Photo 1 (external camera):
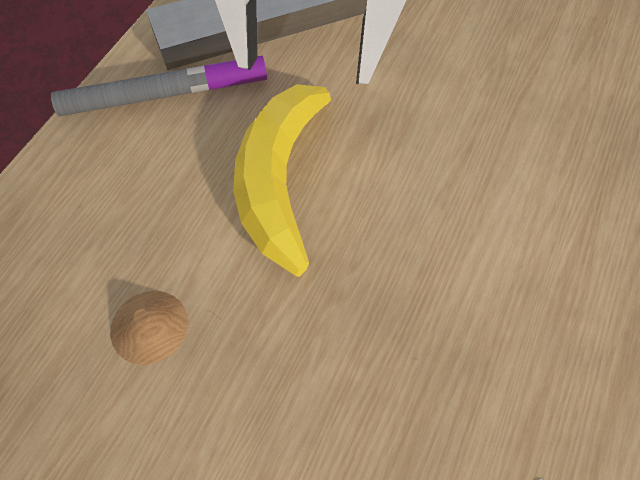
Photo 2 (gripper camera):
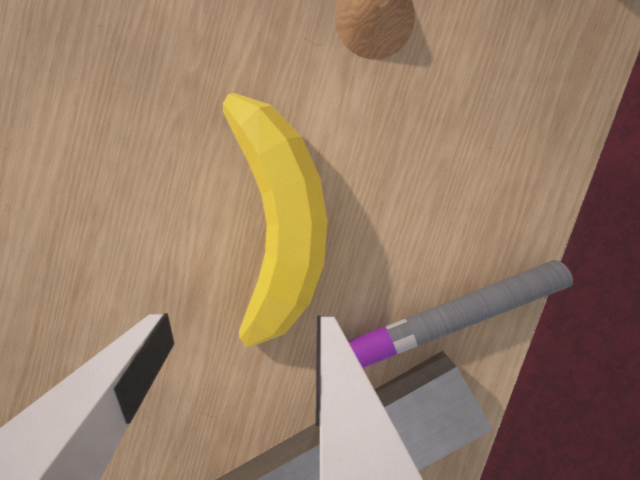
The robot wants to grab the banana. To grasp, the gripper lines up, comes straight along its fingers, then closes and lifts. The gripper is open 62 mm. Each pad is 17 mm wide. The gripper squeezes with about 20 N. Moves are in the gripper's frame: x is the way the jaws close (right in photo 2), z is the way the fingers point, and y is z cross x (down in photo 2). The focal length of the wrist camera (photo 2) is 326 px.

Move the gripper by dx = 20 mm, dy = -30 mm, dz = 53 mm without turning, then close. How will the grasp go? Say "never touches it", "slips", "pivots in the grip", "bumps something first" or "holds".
holds
